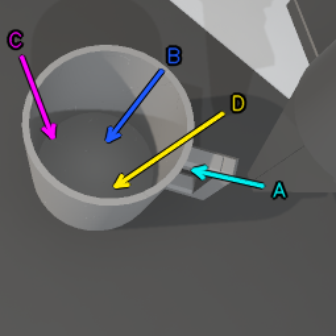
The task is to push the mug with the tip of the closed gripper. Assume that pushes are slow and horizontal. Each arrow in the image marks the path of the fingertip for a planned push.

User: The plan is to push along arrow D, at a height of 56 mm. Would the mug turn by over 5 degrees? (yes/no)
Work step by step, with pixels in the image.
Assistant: The push goes from (222, 113) to (116, 186).
In the image, it goes mostly left.
The center of mass is at (108, 155). Projected to the push's height, it's at (112, 143).
The push's line passes below the center of mass.
Pushing left, below the center of mass, turns it clockwise.
Answer: yes
